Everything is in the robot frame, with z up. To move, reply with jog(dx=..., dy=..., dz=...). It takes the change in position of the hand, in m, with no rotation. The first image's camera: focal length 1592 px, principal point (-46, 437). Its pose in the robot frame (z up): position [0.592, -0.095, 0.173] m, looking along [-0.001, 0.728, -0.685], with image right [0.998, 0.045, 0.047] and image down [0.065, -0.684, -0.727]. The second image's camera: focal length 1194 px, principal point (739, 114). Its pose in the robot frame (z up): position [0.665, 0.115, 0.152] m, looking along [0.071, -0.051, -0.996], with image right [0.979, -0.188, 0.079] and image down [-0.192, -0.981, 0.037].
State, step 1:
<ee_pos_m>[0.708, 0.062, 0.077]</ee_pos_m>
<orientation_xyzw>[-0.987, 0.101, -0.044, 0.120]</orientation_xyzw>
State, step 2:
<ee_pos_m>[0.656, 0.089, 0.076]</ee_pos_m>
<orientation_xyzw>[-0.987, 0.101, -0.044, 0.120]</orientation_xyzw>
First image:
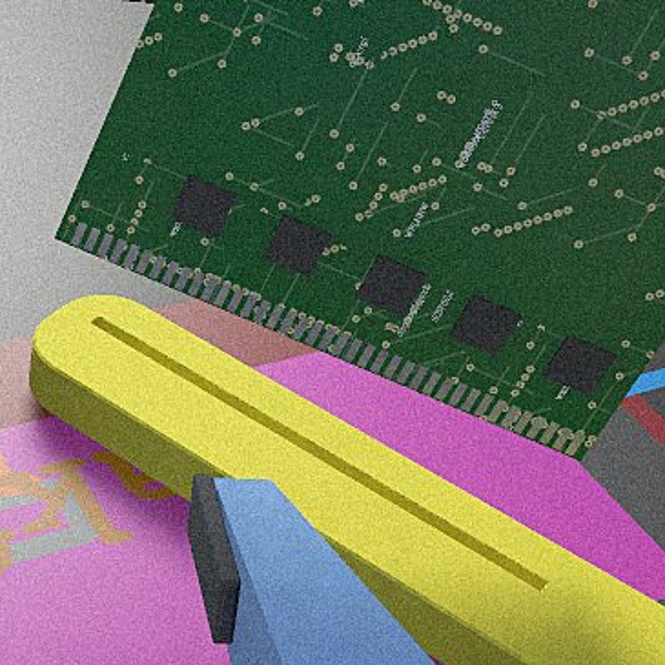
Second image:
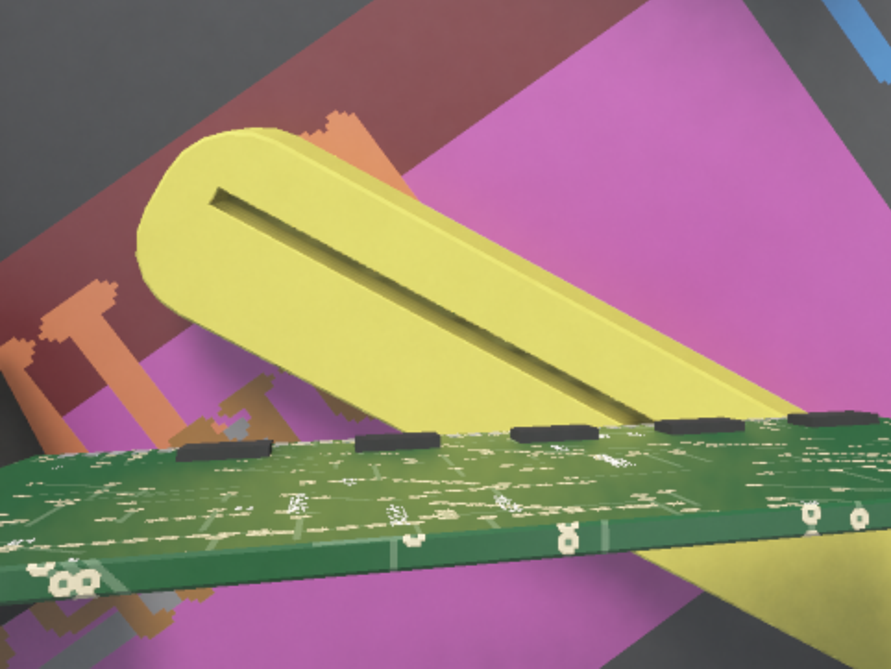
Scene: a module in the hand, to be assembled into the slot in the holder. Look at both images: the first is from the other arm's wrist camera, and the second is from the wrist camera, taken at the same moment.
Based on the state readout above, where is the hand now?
[0.656, 0.089, 0.076]

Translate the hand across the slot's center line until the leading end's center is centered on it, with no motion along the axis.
jog(dx=0.002, dy=0.003, dz=0.000)

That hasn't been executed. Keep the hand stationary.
jog(dx=0.000, dy=0.000, dz=0.000)

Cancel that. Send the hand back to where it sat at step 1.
jog(dx=0.052, dy=-0.027, dz=0.001)
